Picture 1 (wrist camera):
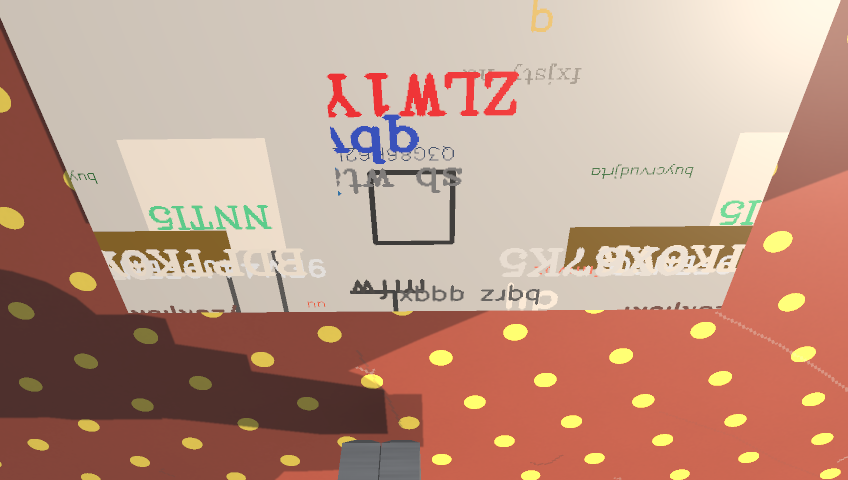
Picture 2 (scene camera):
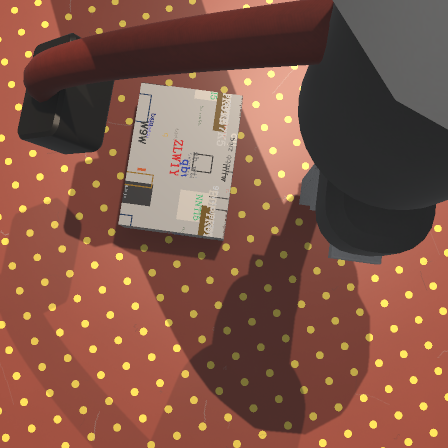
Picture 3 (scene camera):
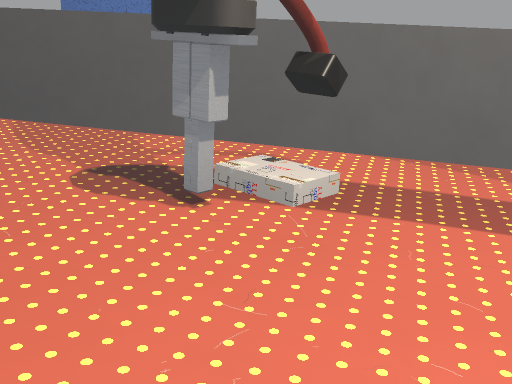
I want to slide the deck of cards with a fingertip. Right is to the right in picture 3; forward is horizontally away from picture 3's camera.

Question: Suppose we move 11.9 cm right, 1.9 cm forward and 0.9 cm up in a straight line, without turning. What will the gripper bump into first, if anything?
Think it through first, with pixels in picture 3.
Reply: Path of the gripper's tip: (198, 191) to (361, 179)
Height above the table: 0.9 cm to 1.8 cm
After 5.2 cm, a finger hits the deck of cards at (269, 180).
Answer: The deck of cards
